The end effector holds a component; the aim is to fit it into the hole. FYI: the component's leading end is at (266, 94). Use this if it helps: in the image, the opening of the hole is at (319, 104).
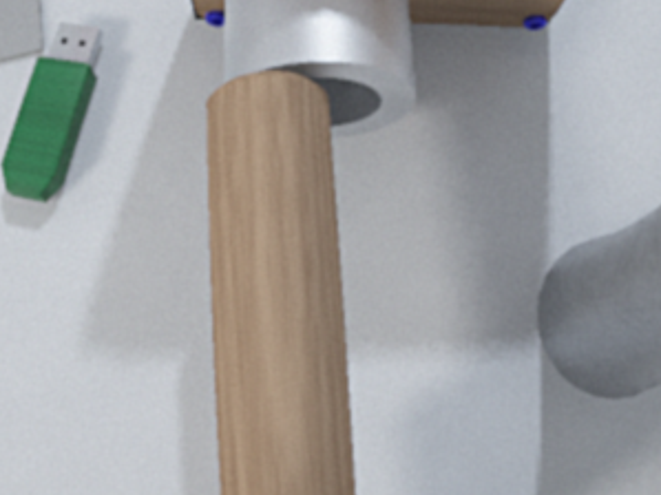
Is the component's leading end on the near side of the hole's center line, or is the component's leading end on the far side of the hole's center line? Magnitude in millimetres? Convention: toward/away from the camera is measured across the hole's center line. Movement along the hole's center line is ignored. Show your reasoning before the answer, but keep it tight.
Tip at (266, 94), hole at (319, 104)
Gap along the axis ≈ 1.6 mm
Pushed straight in, it lands at (266, 87)
Its miss has a component of 18.1 px to the near side
Scale that way ≈ 2.1 px/mm
Offset = 18.1 / 2.1 = 8.6 mm
=> 8.6 mm to the near side
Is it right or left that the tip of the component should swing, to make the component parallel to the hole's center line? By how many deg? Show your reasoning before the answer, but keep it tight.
Tip at (266, 94)
50 mm back along its center line: (280, 357)
If it were straight, that would be at (269, 358)
The difference has a component of 11.1 px right
At about 5.74 px/mm, that's 11.1 / 5.74 = 1.9 mm
Its tail end leans asin(1.9 / 50) = 2° that way, so its tip points left
=> 2 deg right
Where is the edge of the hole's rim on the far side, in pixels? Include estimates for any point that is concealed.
(318, 127)
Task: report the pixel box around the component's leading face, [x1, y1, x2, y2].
[216, 70, 316, 116]
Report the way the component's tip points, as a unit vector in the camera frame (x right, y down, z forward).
[-0.06, -0.98, 0.18]
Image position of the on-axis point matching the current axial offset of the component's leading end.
(319, 111)
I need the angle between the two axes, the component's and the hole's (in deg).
3
